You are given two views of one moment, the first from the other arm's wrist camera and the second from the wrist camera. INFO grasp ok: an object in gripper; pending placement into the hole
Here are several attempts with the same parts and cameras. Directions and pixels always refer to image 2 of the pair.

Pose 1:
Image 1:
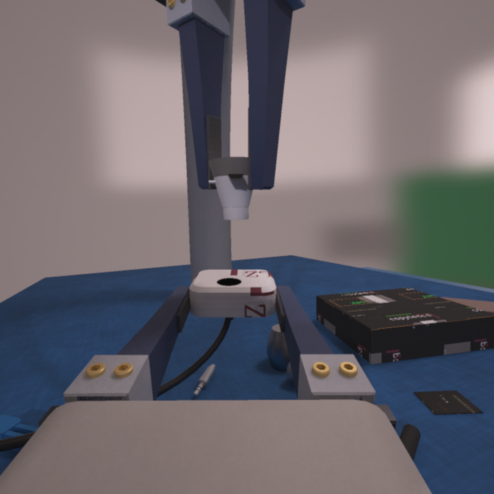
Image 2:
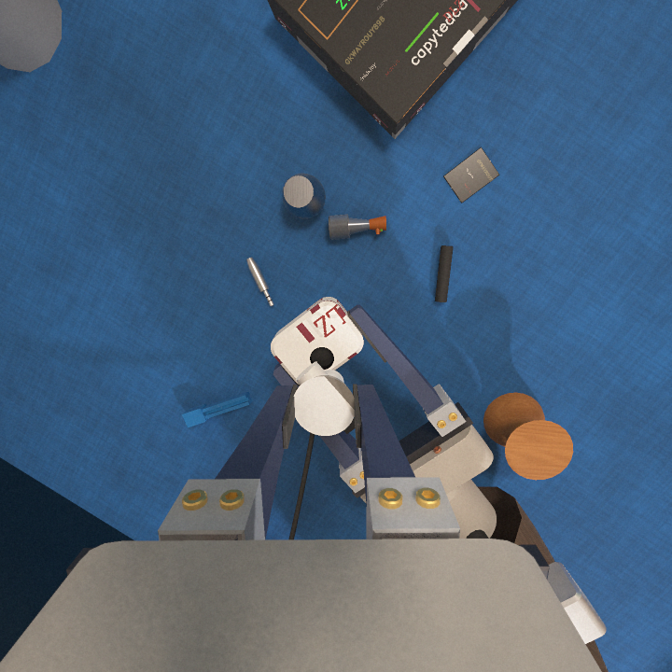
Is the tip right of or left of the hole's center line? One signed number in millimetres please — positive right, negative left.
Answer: 5.4
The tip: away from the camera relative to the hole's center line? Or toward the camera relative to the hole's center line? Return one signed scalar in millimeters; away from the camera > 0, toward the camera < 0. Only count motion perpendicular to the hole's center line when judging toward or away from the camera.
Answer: -0.5
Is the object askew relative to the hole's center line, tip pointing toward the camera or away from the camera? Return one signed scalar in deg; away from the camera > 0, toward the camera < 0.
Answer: 2.2

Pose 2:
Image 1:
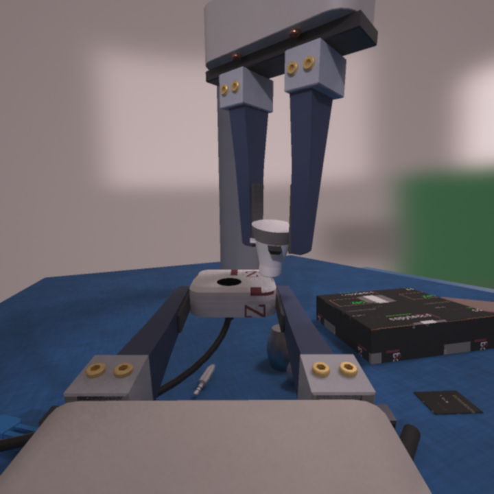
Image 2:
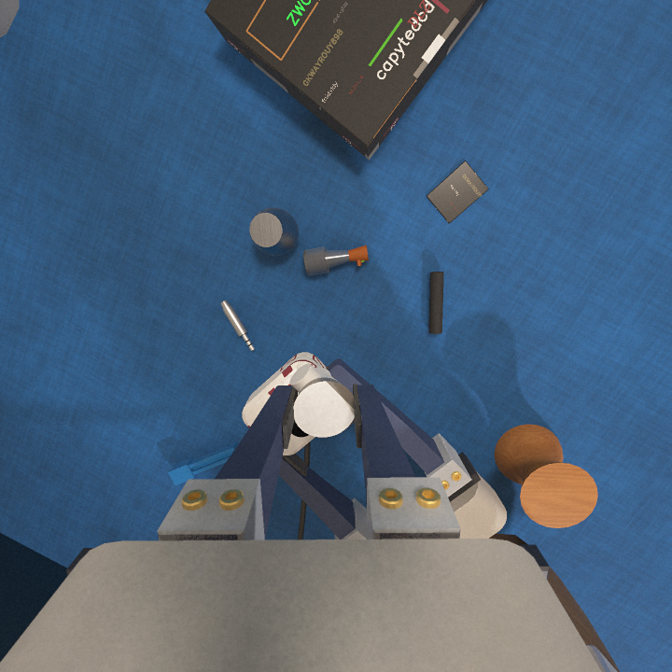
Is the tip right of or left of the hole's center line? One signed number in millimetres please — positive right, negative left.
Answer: 4.6
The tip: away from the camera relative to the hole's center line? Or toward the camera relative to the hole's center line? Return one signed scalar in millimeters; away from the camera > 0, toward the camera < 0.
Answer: -26.1
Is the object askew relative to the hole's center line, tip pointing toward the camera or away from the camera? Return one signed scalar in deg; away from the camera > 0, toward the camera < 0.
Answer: -2.2

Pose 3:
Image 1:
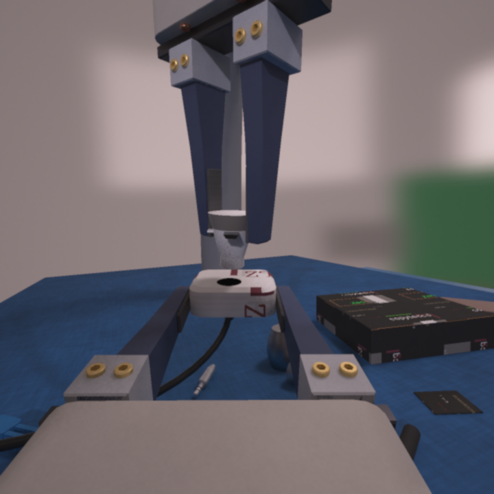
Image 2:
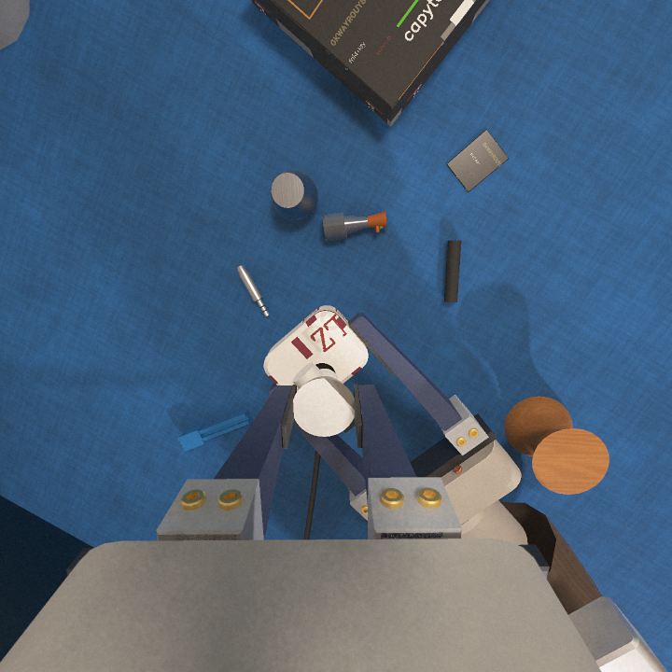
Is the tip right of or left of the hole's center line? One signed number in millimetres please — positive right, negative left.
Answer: 1.3
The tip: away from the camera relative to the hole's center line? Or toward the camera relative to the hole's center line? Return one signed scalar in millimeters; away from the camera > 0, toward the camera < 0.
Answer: -1.2
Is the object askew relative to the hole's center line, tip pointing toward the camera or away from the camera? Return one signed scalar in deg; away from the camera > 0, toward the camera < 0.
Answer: 0.2

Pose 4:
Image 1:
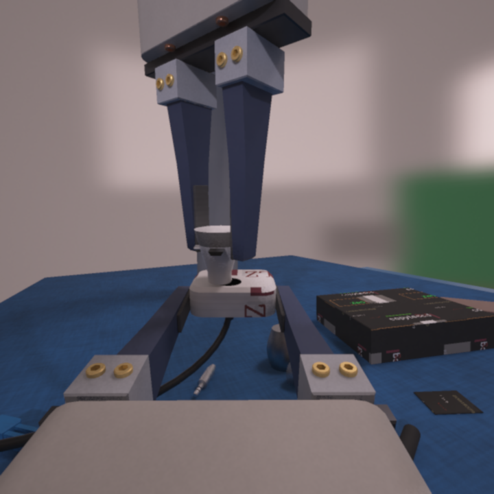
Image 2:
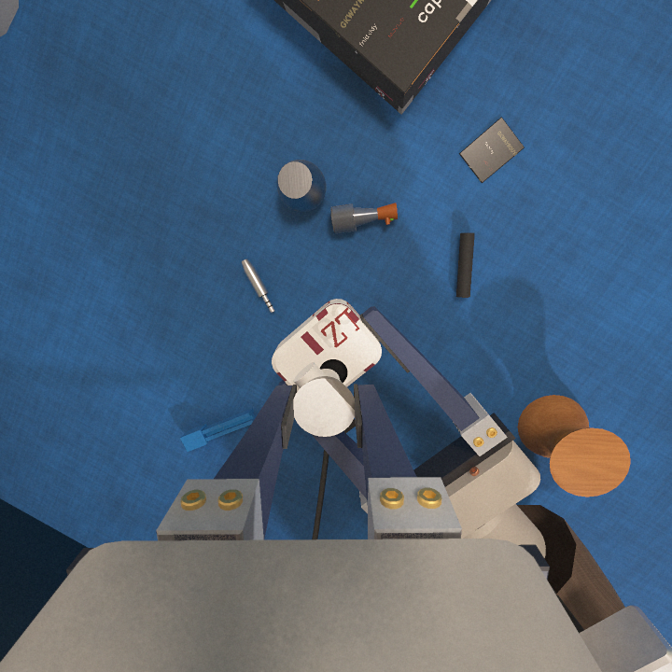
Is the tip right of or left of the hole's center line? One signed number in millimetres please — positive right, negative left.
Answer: -3.1
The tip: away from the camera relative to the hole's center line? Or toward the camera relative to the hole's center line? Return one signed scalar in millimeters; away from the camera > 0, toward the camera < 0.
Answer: 4.1
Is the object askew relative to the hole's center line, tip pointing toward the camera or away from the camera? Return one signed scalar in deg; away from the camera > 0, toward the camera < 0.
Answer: 0.0

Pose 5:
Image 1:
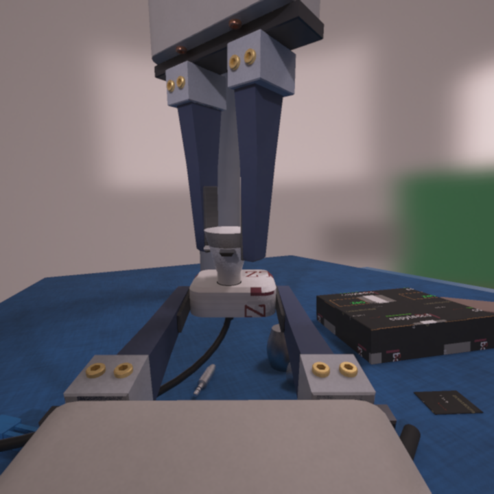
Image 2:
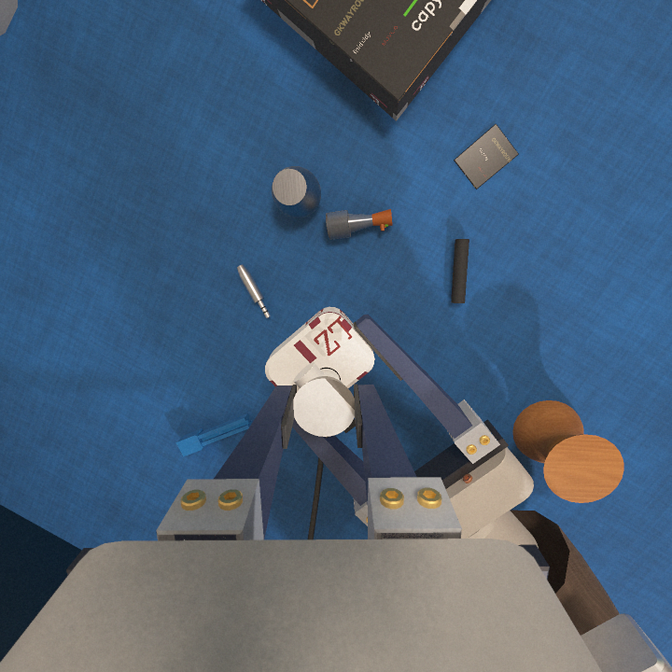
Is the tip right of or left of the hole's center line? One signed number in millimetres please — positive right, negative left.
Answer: 0.0
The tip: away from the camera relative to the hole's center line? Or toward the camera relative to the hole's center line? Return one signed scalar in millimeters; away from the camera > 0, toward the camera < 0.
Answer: 0.0
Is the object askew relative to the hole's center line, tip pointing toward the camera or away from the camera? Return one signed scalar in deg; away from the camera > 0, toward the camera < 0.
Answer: 0.0
